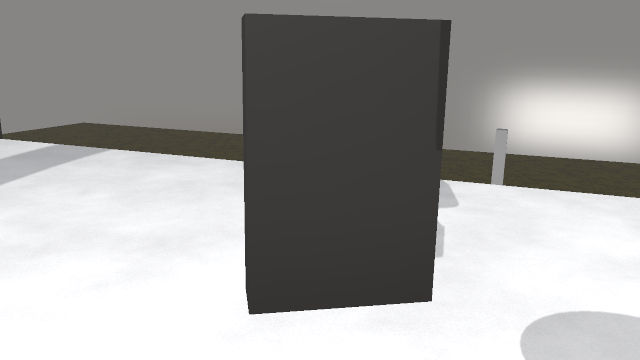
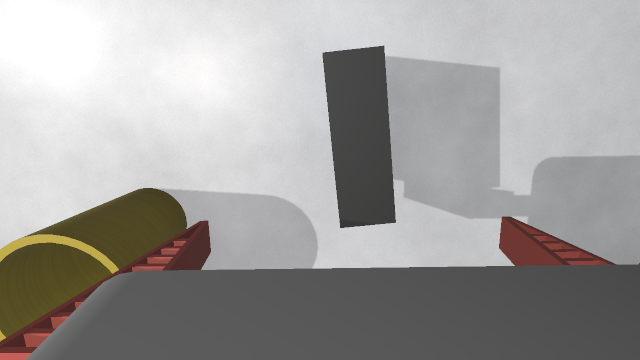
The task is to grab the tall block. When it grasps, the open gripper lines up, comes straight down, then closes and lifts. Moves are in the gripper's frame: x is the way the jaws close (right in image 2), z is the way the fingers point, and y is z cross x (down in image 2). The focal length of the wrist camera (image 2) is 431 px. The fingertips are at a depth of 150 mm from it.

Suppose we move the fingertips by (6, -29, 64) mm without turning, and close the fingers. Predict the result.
It's held firmly, and lifts cleanly.

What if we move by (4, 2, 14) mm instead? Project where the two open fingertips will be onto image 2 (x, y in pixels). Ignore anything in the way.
(229, 227) and (495, 223)

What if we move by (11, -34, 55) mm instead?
(257, 120) and (482, 116)

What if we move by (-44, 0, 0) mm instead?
(85, 238) and (373, 234)

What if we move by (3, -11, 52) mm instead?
(243, 171) and (463, 167)

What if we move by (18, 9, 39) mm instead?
(274, 221) and (504, 218)

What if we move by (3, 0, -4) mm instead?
(216, 240) and (514, 236)

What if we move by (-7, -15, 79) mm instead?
(231, 151) and (427, 148)
